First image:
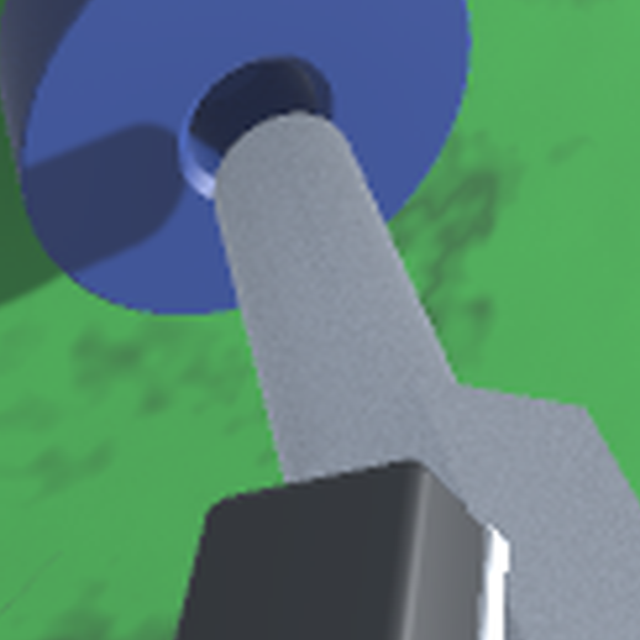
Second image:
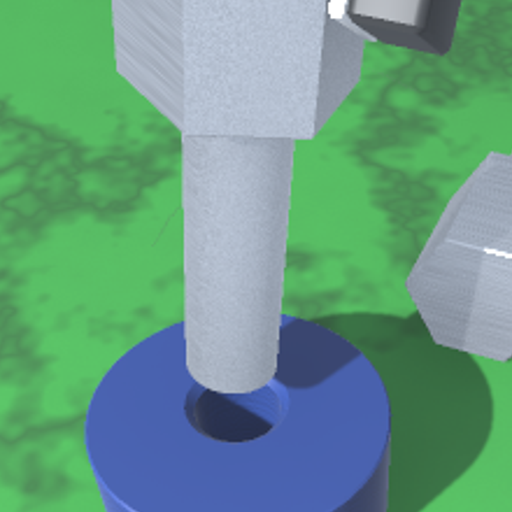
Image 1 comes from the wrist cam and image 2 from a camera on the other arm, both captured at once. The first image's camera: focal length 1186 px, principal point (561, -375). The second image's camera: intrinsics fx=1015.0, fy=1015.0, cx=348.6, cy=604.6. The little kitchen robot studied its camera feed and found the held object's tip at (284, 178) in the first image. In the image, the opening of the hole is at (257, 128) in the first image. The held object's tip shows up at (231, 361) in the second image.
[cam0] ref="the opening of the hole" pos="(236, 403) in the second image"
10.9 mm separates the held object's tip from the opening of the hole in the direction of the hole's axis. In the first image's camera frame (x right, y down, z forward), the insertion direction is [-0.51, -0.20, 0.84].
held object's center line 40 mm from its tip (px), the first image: (373, 431)
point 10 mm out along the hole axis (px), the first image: (282, 173)
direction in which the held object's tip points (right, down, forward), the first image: [-0.41, -0.16, 0.90]
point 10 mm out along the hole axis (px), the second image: (231, 365)
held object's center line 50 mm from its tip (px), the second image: (239, 100)
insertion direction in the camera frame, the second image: [0.00, 0.54, 0.84]
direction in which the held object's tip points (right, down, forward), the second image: [-0.12, 0.55, 0.82]
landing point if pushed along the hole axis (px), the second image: (237, 403)
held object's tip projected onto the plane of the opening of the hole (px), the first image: (257, 128)
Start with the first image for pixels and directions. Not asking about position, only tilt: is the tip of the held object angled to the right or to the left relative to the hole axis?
right
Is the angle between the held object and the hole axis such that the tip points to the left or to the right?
right
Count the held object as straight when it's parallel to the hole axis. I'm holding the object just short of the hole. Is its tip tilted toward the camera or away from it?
Away from the camera.
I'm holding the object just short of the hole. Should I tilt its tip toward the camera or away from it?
Toward the camera.
